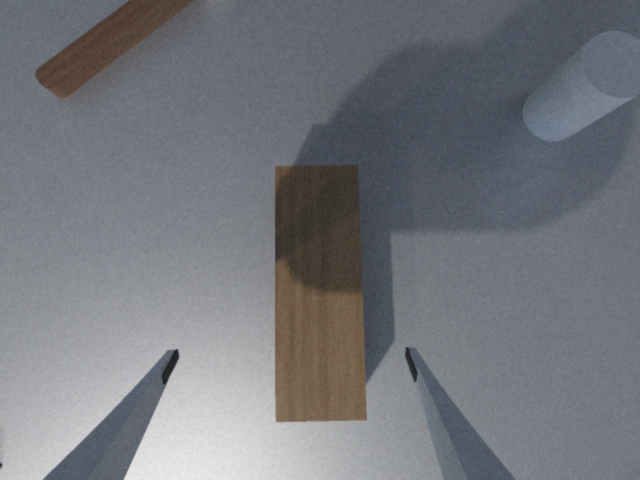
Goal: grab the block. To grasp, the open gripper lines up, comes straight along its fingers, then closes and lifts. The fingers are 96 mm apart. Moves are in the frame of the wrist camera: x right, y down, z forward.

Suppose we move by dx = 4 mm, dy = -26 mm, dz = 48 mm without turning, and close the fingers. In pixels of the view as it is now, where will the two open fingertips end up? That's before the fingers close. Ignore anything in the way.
(220, 279) and (392, 278)

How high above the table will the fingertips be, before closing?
29 mm

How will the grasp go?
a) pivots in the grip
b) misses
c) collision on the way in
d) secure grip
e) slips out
d

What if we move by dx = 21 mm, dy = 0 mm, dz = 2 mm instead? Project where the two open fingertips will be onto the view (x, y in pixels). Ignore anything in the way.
(230, 351) and (452, 349)

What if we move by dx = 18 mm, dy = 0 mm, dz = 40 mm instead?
(241, 329) and (420, 328)
